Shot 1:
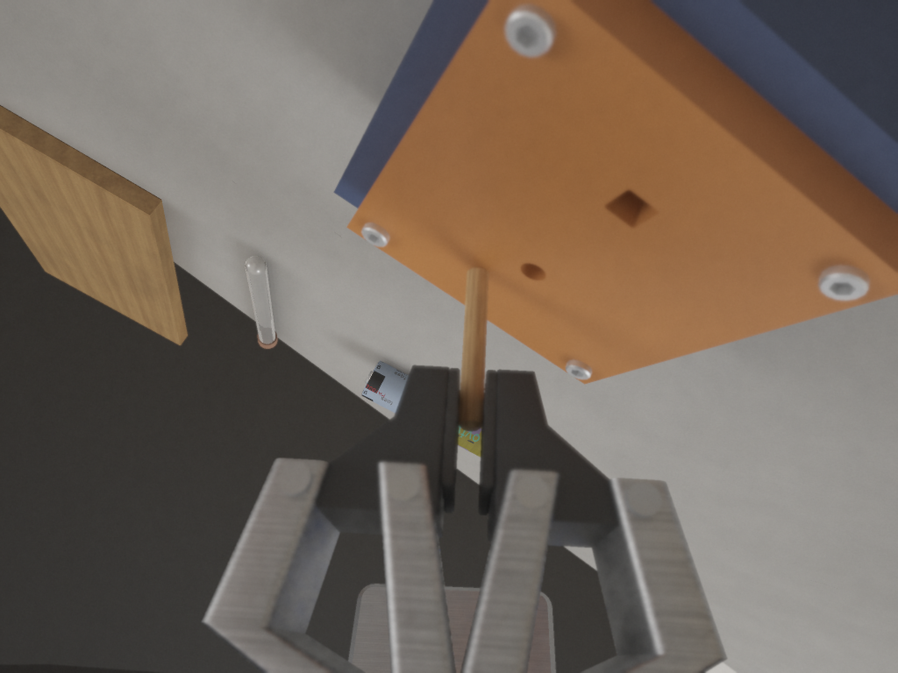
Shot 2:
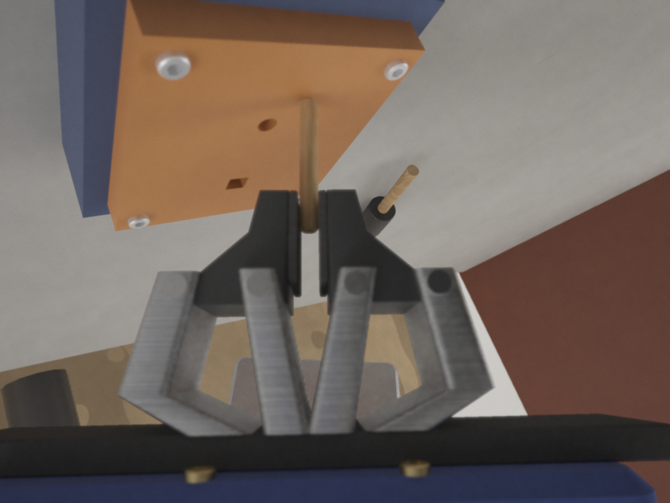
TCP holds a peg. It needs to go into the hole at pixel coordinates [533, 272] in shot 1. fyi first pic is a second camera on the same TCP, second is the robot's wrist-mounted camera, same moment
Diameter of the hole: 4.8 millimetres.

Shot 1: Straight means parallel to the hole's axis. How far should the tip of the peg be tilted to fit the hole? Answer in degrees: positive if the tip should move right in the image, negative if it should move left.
+20°

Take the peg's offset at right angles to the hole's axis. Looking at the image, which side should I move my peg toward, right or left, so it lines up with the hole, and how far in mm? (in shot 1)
Right, 9.1 mm

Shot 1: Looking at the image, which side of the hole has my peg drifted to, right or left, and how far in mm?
Left, 9.1 mm

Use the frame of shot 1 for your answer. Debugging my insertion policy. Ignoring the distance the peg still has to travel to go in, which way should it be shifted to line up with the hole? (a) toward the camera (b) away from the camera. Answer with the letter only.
a

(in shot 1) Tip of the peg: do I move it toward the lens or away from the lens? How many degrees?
Toward the lens, 5°

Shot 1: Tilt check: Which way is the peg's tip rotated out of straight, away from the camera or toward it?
The tip is rotated 5° away from the camera.
